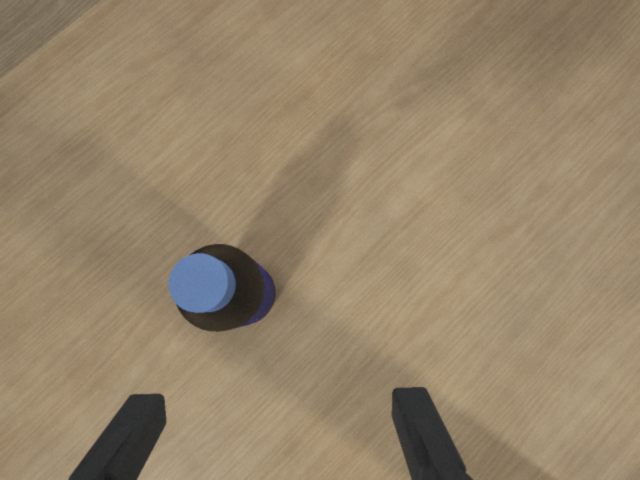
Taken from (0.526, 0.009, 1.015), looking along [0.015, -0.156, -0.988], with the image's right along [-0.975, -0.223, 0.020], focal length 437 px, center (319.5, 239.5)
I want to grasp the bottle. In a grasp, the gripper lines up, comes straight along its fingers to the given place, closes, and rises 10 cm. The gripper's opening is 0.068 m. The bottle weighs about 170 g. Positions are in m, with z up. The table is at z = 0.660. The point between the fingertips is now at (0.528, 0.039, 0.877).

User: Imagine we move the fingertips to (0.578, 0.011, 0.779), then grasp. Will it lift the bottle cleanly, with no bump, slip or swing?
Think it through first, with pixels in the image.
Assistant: Open fingertips: (151, 292) and (279, 289)
Their height above the table: 0.119 m
Way in: clear.
The fingers overlap it by 0.028 m from their tips.
Width at the pads: 0.029 m
Once gripped, the pads press on it about 30° from head-on.
Weight: about 170 g
Center of mass: (230, 290)
The pads can hold that.
Answer: Yes

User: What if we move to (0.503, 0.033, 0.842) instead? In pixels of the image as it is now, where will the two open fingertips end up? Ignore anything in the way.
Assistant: (265, 388) and (443, 383)

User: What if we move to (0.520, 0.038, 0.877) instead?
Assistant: (195, 410) and (420, 404)

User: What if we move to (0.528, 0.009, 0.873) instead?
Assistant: (195, 311) and (407, 306)

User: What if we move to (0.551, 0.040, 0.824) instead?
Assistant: (153, 371) and (315, 367)

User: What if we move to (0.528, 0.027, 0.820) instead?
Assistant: (216, 351) and (373, 347)
